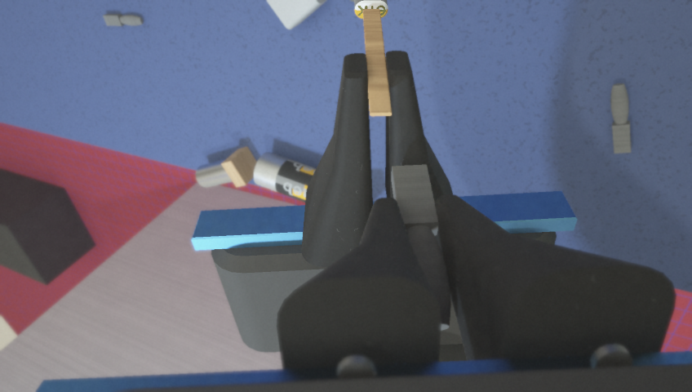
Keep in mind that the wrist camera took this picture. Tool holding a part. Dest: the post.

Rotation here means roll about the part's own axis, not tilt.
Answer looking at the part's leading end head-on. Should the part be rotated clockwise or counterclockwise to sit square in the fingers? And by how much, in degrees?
0 degrees
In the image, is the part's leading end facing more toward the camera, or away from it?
away
